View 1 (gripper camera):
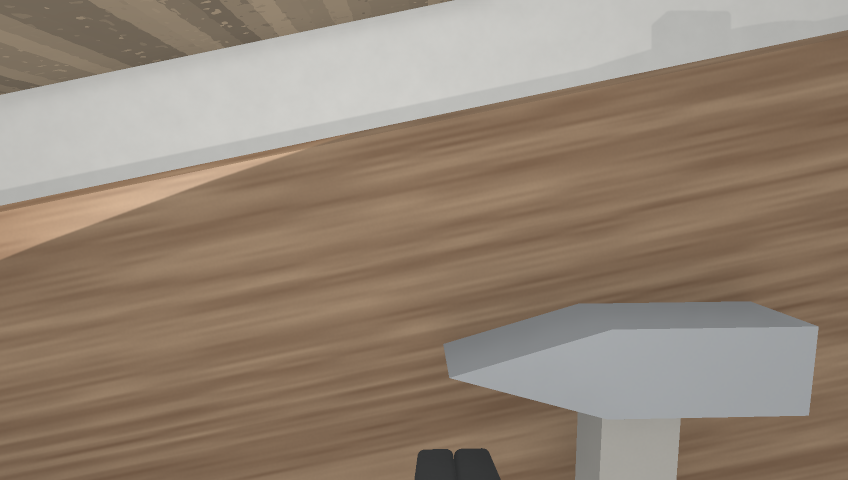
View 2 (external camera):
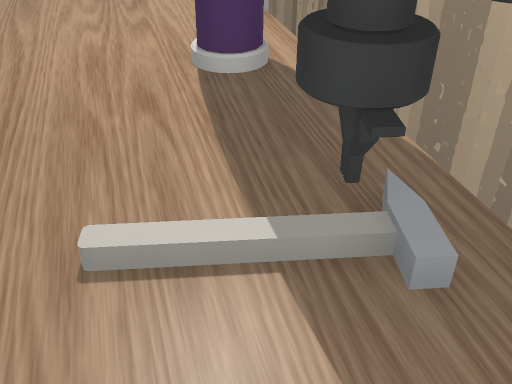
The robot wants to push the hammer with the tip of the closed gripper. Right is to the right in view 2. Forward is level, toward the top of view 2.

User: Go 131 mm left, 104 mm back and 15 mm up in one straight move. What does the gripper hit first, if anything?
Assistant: Nothing
